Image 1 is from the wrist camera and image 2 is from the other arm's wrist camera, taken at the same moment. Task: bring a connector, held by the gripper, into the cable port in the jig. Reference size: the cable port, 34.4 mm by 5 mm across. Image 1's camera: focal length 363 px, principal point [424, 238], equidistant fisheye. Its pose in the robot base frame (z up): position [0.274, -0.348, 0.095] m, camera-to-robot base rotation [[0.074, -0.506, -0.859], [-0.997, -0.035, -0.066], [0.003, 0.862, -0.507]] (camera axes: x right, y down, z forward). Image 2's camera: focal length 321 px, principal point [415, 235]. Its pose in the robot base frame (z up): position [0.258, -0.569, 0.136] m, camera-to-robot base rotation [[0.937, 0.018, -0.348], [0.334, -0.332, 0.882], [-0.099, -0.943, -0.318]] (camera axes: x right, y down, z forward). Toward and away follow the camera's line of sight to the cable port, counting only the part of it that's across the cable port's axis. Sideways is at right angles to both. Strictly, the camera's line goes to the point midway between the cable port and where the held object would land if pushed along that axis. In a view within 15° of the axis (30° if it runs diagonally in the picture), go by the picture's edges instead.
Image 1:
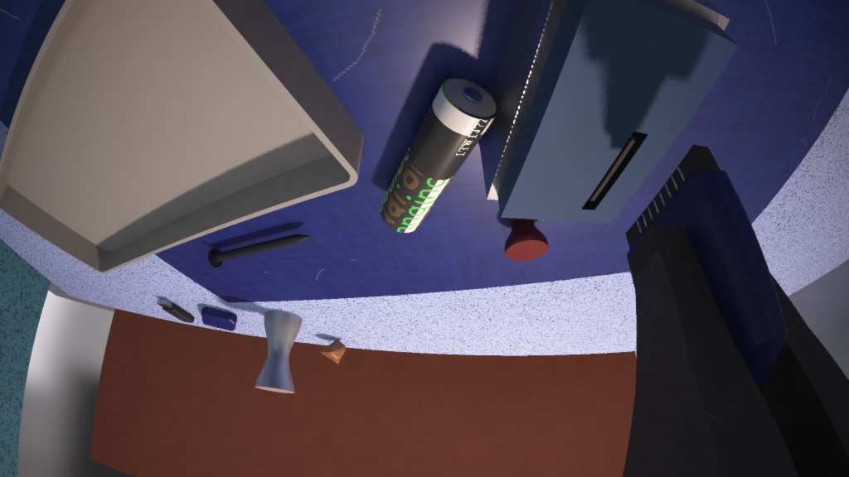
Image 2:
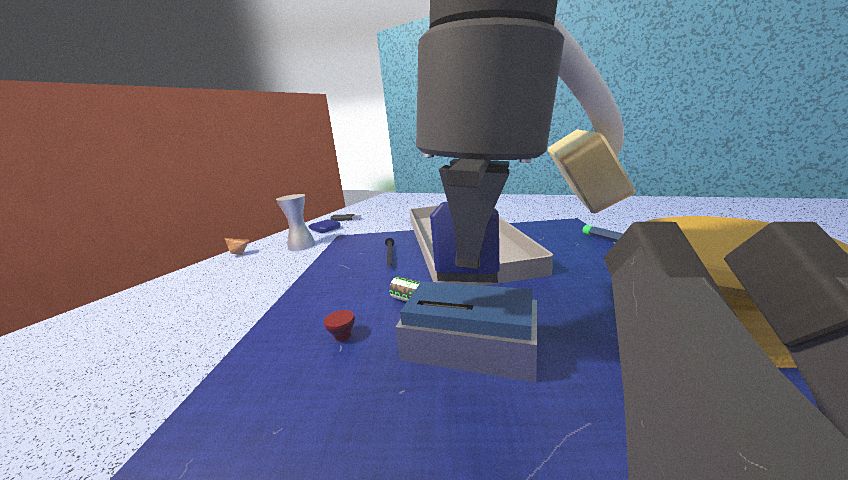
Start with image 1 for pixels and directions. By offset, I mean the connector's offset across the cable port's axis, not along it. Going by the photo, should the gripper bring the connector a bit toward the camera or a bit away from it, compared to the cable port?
A bit away from the camera, 10.1 mm.
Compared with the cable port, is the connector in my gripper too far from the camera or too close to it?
It's too close to the camera.
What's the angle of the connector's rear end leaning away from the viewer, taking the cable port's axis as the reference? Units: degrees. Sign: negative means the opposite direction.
0.0
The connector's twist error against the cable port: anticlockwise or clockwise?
The twist error is anticlockwise.
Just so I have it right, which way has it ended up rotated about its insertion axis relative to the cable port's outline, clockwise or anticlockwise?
Anticlockwise
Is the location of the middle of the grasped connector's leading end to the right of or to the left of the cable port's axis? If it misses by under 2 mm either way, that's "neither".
right
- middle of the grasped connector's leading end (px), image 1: [663, 194]
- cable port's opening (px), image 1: [612, 175]
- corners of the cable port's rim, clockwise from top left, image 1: [633, 131], [648, 134], [594, 210], [581, 209]
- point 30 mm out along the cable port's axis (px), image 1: [643, 271]
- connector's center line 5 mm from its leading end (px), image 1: [670, 213]
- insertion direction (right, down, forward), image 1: [0.00, -0.86, 0.51]
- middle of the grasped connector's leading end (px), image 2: [467, 280]
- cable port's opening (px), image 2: [444, 304]
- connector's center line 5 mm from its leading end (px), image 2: [466, 272]
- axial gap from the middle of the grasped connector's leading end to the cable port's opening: 0.0177 m
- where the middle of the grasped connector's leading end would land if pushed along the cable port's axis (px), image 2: [468, 307]
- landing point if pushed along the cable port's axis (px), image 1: [638, 139]
